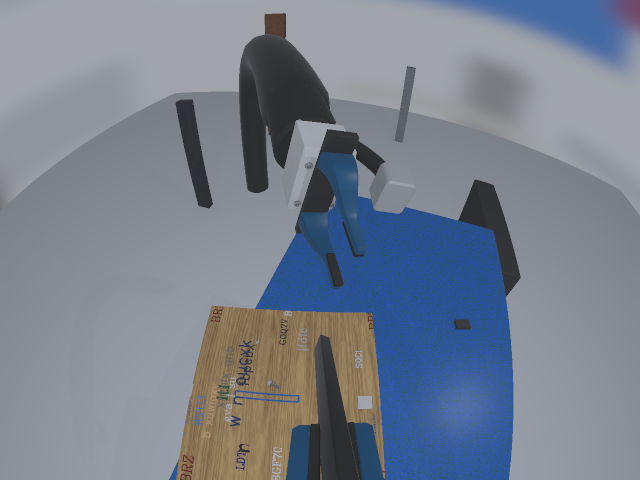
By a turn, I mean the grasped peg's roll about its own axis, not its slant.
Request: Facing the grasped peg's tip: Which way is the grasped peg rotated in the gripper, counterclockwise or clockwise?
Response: counterclockwise
